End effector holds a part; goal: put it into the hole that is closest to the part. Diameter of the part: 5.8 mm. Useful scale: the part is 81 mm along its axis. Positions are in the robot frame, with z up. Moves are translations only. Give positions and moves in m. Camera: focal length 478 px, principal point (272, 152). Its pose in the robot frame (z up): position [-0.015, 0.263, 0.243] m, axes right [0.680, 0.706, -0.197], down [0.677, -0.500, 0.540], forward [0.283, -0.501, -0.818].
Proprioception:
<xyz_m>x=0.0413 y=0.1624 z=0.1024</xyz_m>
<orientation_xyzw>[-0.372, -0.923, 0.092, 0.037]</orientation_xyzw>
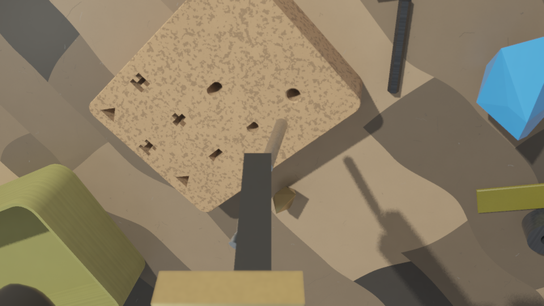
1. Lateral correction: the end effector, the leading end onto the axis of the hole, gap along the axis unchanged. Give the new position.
x=0.0420 y=0.1625 z=0.1024
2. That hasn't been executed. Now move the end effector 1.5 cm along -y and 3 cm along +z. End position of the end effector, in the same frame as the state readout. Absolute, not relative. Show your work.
Now at x=0.0413 y=0.1624 z=0.1024
Move by x=0.0000 y=-0.0150 z=0.0300
x: 0.0413 + 0.0000 = 0.0413
y: 0.1624 - 0.0150 = 0.1474
z: 0.1024 + 0.0300 = 0.1324
Final answer: x=0.0413 y=0.1474 z=0.1324
